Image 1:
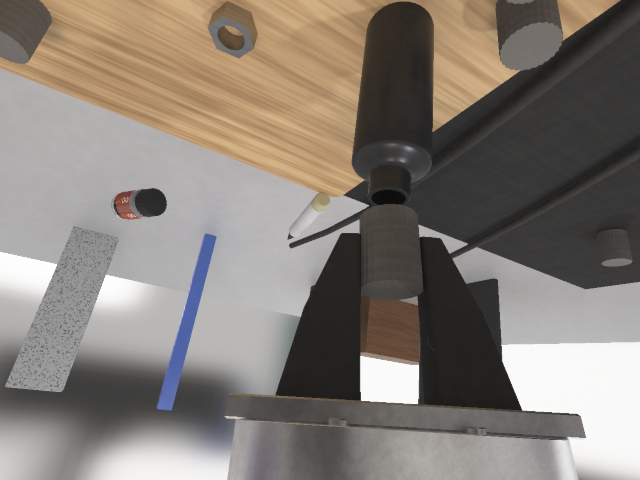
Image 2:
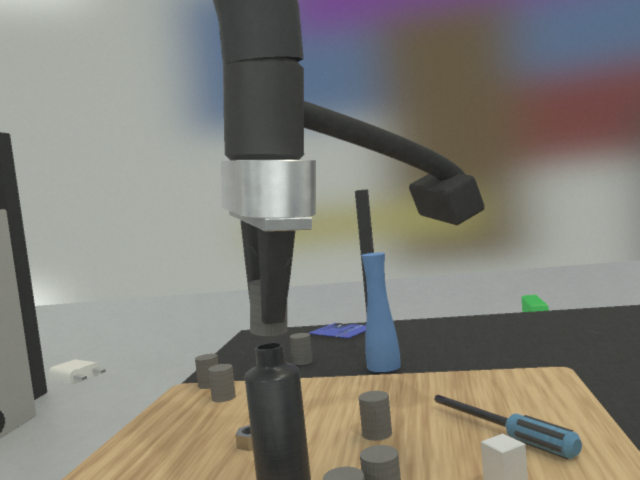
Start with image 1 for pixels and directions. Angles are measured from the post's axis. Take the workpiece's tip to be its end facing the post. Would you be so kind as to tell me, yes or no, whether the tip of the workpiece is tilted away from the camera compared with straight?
Yes

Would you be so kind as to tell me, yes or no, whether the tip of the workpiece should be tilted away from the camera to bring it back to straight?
No

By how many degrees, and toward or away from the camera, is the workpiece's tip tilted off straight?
4 degrees, away from the camera.

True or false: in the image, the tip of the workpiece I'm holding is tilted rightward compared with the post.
False

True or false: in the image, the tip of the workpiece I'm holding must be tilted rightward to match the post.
True

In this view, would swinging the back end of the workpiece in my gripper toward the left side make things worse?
No
